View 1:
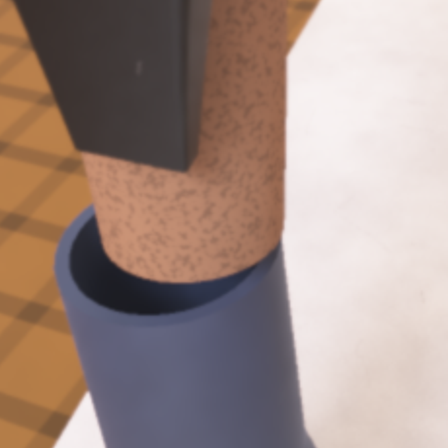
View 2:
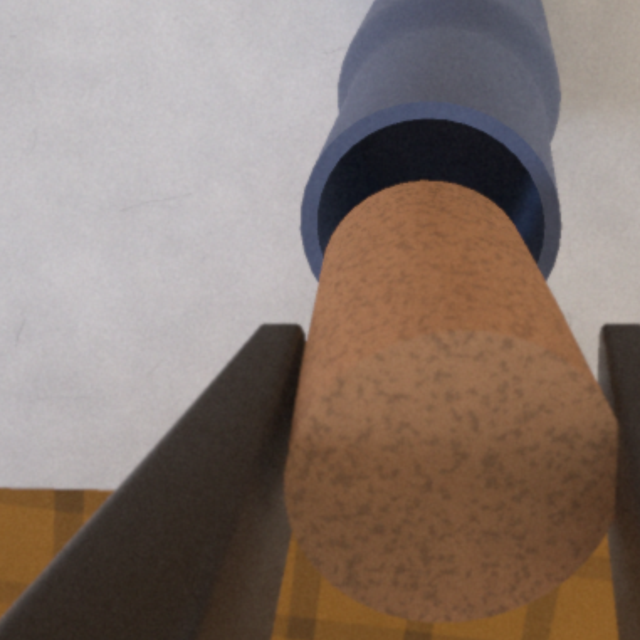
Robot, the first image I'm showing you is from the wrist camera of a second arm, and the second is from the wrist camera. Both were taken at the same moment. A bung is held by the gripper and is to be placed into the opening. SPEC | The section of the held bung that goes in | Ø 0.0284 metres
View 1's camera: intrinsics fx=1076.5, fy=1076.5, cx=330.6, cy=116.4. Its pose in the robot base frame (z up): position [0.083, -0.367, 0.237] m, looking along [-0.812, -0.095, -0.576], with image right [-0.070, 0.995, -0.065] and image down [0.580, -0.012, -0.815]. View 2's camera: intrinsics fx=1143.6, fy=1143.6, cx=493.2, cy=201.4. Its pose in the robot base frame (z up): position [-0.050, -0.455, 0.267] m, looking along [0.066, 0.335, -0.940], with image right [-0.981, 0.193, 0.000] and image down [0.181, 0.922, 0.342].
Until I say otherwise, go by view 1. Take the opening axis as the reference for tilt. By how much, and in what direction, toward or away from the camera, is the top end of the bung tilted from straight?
5.7° away from the camera
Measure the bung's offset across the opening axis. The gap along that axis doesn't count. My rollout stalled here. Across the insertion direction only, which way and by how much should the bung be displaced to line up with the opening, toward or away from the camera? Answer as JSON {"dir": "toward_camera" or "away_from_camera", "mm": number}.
{"dir": "away_from_camera", "mm": 2.8}
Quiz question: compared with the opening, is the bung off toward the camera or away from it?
Toward it
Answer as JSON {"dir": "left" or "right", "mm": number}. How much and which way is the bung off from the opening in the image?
{"dir": "right", "mm": 4.1}
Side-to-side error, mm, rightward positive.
4.1 mm
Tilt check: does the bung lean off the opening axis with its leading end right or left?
Left
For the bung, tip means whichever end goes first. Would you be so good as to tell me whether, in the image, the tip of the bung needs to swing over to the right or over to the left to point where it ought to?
It needs to swing 3.7° over to the right.
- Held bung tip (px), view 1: (194, 226)
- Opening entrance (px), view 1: (168, 243)
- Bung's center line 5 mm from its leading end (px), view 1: (191, 196)
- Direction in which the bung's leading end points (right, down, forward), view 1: [0.02, 0.88, 0.48]
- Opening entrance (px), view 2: (430, 228)
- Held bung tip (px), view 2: (425, 278)
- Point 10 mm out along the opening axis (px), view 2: (426, 259)
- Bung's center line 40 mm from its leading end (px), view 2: (453, 458)
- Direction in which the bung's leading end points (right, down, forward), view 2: [-0.12, -0.35, 0.93]
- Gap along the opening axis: 4.5 mm
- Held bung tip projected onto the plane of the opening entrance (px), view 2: (427, 264)
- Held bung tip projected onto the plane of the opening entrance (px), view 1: (198, 250)
